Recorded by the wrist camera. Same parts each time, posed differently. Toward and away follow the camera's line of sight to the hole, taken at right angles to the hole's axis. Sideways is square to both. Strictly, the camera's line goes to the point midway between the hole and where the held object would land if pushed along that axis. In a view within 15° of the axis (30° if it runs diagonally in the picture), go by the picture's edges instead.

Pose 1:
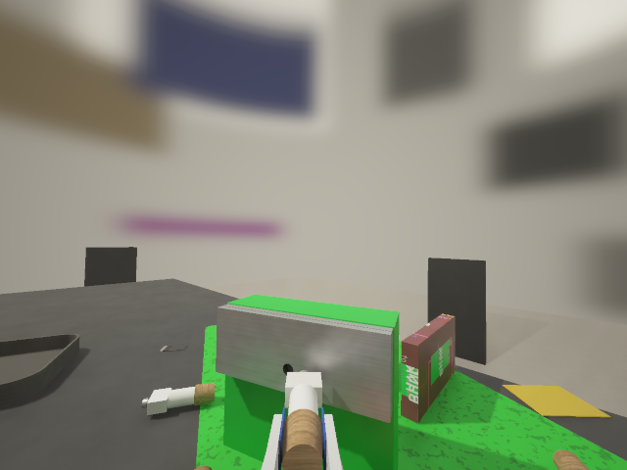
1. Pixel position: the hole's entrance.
[288, 369]

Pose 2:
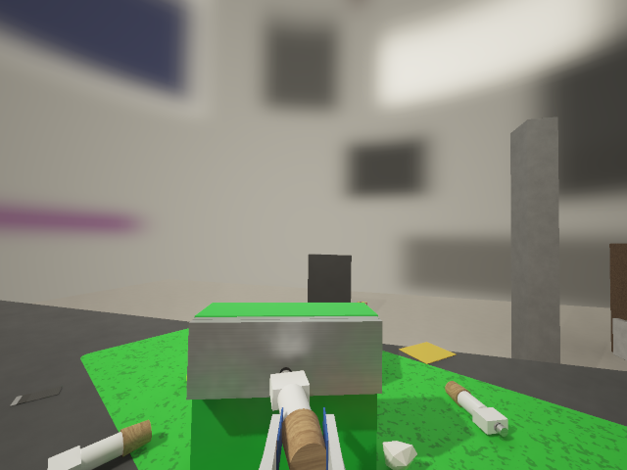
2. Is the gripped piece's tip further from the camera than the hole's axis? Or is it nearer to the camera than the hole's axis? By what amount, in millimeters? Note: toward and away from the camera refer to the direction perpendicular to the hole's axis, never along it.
1.9 mm nearer
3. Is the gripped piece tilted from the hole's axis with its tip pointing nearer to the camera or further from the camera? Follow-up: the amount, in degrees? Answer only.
0.1° nearer
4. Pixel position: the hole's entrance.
[285, 373]

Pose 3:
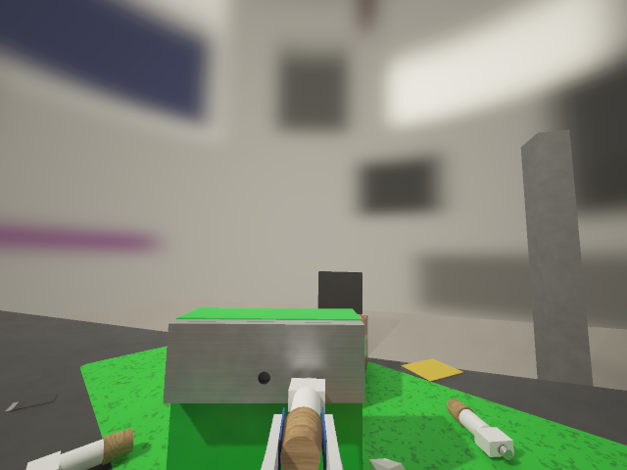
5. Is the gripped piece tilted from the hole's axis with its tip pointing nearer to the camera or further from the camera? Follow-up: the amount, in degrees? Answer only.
1.7° further
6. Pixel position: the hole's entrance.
[264, 378]

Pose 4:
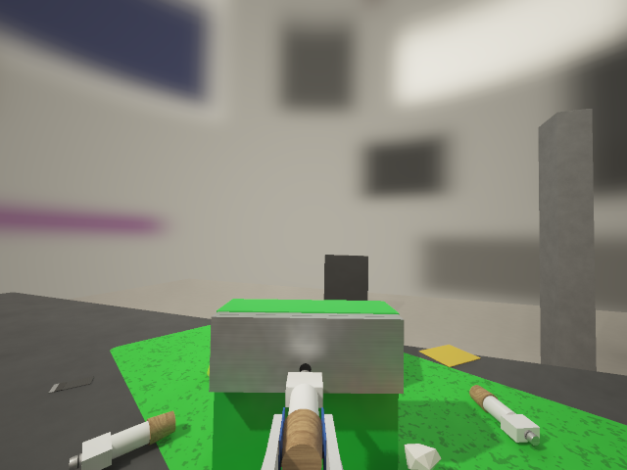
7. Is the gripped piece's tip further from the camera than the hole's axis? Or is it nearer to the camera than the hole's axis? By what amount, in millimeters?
1.3 mm further
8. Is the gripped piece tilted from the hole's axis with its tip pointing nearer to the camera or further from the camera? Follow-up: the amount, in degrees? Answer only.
0.0°
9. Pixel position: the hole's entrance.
[305, 369]

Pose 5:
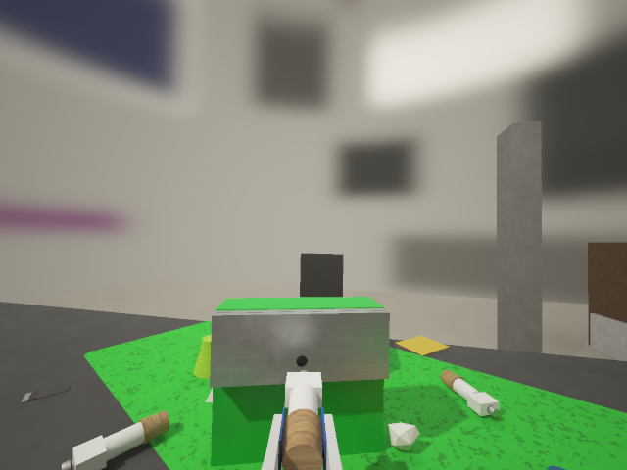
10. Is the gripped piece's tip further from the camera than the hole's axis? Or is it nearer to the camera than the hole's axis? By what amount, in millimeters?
0.0 mm
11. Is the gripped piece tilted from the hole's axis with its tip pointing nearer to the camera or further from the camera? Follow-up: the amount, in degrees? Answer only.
1.1° further
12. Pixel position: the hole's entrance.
[301, 361]

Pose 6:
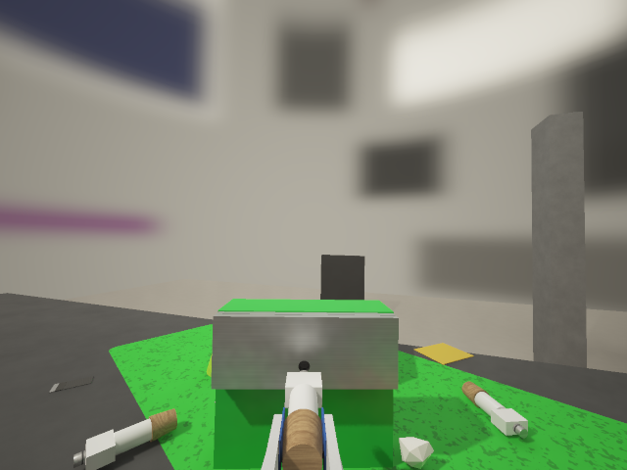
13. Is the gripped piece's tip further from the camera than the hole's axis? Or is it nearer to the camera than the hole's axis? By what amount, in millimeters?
0.0 mm
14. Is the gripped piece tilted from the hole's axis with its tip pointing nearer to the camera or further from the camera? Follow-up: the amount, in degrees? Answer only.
0.0°
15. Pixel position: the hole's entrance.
[304, 366]

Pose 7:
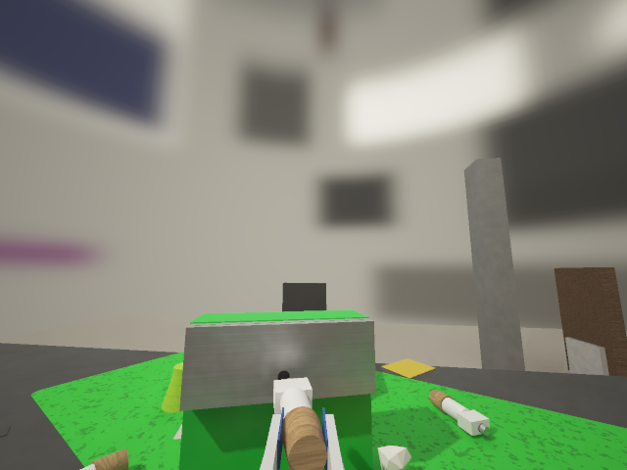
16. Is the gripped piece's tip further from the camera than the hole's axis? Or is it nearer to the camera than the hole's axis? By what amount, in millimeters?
1.7 mm further
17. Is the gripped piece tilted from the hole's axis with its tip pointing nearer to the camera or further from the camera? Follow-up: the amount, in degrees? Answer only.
0.9° nearer
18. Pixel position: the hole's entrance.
[283, 376]

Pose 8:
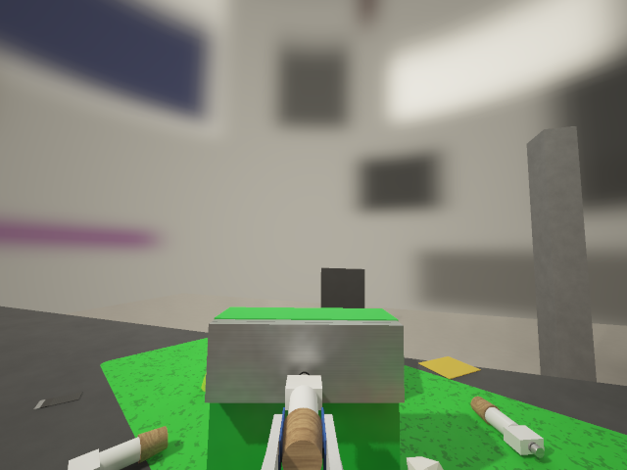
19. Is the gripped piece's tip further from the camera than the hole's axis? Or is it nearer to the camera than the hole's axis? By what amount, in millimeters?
0.0 mm
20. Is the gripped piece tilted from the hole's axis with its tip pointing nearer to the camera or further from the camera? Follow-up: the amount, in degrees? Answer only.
0.1° nearer
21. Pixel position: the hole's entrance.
[304, 378]
